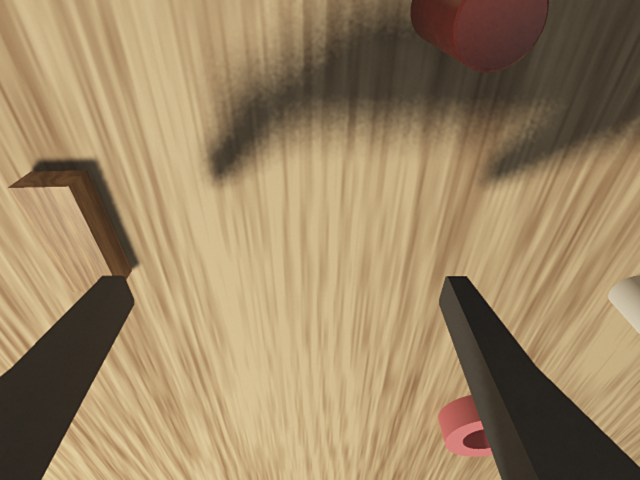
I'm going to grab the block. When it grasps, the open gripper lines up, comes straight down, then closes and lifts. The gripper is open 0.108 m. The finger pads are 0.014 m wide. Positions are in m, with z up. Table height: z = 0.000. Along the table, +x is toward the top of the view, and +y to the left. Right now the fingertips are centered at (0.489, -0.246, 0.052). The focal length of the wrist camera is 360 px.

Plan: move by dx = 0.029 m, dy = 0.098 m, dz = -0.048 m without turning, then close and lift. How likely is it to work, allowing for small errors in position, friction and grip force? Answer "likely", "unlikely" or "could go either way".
unlikely

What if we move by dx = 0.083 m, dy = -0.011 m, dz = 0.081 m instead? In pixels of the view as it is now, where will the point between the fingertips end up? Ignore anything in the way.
(320, 168)

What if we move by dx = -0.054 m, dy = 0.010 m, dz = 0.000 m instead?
(269, 378)
